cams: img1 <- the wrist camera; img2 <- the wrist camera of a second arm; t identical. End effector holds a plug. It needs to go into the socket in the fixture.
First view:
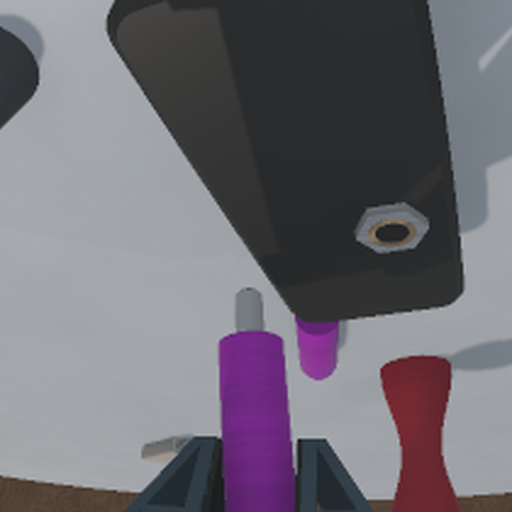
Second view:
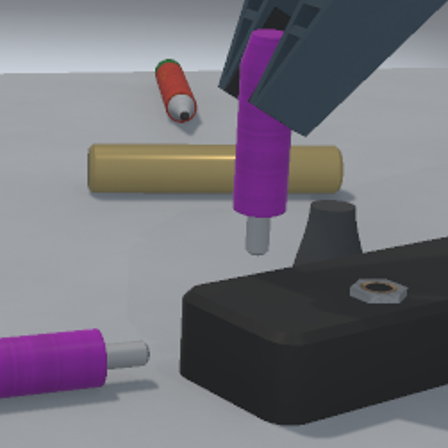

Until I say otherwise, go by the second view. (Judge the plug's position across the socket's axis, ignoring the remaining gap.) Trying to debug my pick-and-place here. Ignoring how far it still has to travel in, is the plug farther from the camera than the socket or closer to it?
Farther
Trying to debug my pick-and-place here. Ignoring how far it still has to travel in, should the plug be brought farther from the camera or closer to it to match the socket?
Closer
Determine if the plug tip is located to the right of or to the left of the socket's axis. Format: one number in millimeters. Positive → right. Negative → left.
-28.0
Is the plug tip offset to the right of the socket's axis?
No
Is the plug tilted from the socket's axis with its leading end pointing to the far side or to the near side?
Far side
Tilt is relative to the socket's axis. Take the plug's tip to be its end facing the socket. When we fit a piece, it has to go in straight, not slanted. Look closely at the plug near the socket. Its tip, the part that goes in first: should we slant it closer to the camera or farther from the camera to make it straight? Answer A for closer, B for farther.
A
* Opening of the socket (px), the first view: (392, 233)
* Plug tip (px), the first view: (248, 292)
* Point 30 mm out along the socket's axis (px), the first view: (405, 400)
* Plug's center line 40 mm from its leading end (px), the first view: (260, 496)
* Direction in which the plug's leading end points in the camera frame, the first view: [-0.10, -0.86, 0.49]
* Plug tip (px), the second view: (256, 252)
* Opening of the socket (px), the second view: (378, 287)
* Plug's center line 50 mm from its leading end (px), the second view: (269, 44)
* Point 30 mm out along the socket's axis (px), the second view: (387, 155)
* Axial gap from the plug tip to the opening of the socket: 1.6 mm
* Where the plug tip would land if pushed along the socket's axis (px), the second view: (256, 259)
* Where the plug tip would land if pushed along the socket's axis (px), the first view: (248, 285)
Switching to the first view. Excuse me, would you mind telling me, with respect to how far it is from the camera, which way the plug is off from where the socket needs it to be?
Too far from the camera
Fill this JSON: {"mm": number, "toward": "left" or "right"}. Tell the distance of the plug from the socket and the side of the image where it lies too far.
{"mm": 26.6, "toward": "left"}
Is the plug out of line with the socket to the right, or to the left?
left
